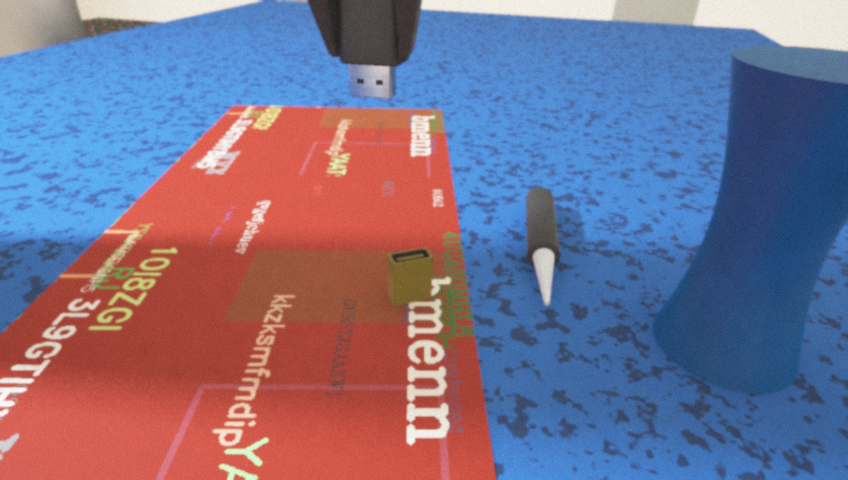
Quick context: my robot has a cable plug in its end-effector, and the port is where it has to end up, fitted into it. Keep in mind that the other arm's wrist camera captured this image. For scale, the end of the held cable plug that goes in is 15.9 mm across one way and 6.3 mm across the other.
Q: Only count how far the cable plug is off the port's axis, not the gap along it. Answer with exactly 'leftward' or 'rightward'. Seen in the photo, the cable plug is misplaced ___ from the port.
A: leftward
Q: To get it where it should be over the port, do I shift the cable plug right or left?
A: right
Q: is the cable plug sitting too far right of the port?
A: no
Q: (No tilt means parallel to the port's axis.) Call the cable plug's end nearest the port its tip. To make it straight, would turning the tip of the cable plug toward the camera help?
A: No
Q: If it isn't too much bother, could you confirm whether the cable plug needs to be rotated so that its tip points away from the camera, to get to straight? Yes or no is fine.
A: Yes
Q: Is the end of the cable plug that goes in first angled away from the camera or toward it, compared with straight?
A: toward
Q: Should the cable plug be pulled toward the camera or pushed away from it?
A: pushed
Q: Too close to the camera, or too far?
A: Too close.
